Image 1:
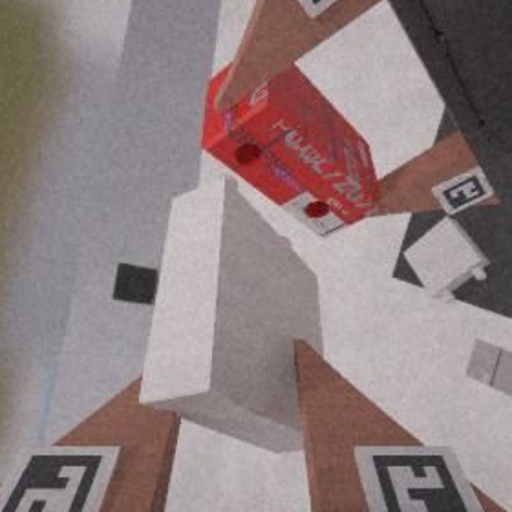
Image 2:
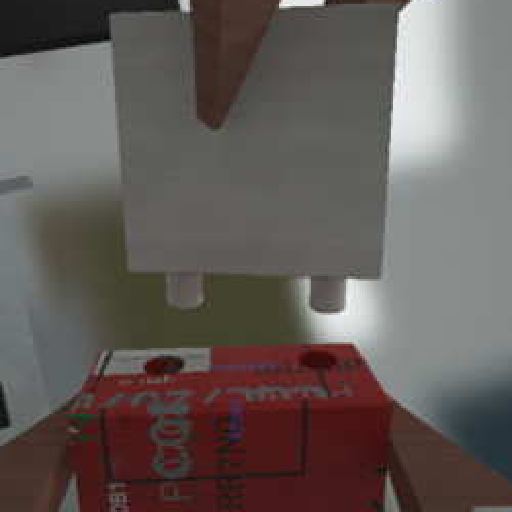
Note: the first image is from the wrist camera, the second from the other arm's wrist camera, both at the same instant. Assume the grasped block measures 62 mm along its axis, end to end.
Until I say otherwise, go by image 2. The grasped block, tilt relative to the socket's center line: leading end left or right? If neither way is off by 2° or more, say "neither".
neither
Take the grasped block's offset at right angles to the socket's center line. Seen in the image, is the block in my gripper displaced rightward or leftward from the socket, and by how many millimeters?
Rightward, 3.1 mm
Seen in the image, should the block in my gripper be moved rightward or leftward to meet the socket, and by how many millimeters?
Leftward, 3.1 mm
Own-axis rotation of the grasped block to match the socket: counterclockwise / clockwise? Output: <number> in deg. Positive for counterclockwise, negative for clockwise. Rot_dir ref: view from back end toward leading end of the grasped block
11
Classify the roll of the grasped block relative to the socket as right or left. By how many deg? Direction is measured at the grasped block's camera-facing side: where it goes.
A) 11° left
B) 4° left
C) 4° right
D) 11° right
A
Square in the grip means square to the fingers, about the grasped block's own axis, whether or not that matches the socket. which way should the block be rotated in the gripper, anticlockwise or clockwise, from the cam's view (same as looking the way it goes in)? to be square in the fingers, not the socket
clockwise
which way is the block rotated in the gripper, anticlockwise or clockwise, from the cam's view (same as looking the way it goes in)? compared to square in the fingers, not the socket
anticlockwise
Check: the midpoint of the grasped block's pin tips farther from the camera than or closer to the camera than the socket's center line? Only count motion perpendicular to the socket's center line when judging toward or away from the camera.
farther
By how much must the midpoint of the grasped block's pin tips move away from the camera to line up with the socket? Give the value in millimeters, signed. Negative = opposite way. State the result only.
-10.5
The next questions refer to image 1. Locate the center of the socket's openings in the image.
[285, 184]
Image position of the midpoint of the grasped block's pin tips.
[253, 214]
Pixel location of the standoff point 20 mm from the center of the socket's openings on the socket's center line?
[288, 234]
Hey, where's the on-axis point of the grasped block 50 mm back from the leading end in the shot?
[250, 374]
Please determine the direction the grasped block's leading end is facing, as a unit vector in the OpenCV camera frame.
[0.01, -0.79, 0.62]
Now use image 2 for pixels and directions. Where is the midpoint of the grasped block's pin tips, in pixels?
[254, 306]
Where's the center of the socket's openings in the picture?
[241, 362]
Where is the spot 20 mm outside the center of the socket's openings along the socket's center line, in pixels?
[240, 276]
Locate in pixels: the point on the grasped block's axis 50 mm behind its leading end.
[254, 82]
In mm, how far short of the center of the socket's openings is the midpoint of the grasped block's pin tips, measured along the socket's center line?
9.2 mm
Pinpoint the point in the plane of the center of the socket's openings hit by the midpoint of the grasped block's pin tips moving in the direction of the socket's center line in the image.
[255, 342]
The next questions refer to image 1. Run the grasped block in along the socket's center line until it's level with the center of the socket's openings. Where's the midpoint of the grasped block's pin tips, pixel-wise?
[253, 193]
